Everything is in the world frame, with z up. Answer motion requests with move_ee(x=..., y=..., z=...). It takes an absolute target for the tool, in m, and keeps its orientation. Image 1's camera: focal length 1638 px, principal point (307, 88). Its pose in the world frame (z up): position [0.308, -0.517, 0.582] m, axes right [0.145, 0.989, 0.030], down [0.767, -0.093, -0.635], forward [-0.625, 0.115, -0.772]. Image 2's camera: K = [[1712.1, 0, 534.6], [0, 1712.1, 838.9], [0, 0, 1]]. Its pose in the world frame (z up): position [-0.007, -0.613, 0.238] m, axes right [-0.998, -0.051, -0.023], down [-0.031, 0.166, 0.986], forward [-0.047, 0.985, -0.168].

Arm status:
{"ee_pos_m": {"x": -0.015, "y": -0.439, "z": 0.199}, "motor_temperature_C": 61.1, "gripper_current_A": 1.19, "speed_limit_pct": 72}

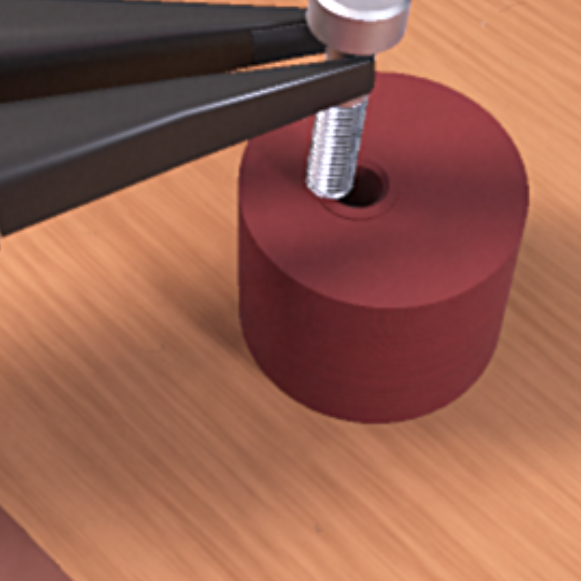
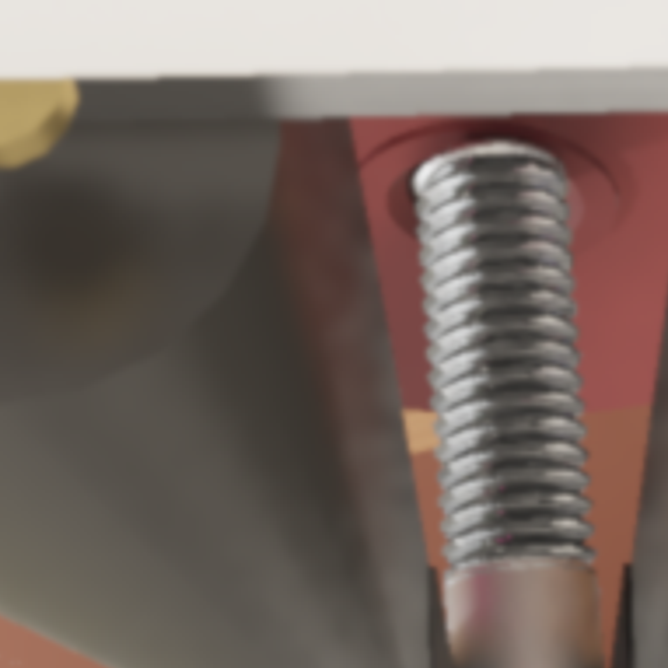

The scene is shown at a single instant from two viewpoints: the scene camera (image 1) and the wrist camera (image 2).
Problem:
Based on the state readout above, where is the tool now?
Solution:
{"x": -0.015, "y": -0.439, "z": 0.199}
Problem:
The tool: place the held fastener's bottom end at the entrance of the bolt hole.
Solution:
move_ee(x=-0.015, y=-0.429, z=0.197)
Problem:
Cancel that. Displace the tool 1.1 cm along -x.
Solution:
move_ee(x=-0.026, y=-0.439, z=0.199)
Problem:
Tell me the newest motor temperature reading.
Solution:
61.1 C
